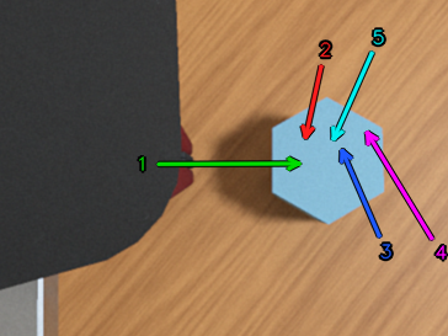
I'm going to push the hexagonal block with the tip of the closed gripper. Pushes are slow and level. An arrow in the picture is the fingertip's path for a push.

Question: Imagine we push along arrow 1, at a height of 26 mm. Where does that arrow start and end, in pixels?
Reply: From (158, 164) to (298, 163)

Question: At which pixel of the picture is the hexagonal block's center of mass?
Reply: (322, 165)

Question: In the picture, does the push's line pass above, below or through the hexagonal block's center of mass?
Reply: Through it

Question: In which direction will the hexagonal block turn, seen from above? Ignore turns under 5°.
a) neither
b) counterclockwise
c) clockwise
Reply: a
